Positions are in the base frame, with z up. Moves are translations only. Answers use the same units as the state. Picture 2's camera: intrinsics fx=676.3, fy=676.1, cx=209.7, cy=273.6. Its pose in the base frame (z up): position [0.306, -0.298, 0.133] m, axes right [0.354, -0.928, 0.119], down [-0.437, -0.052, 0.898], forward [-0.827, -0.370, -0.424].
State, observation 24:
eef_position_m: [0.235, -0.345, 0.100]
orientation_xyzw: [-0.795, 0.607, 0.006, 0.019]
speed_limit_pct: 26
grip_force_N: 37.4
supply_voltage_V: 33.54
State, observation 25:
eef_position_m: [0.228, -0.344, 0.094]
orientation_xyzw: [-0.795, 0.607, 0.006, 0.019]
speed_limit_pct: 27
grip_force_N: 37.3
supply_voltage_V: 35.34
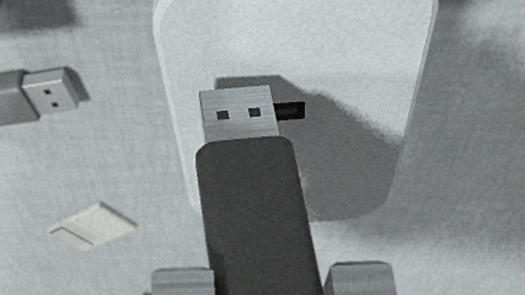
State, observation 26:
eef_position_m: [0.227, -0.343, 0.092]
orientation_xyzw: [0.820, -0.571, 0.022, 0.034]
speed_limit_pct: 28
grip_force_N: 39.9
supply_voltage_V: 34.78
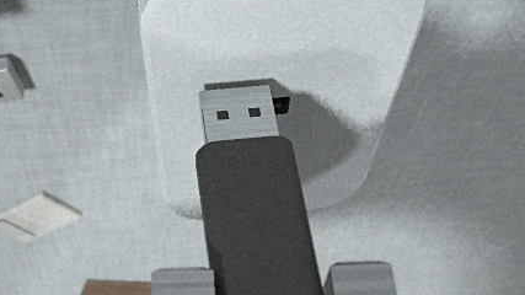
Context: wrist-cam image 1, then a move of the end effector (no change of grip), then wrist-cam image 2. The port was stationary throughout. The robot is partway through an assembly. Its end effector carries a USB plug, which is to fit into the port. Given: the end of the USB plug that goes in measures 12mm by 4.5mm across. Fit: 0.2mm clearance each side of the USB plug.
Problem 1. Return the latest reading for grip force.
39.9 N
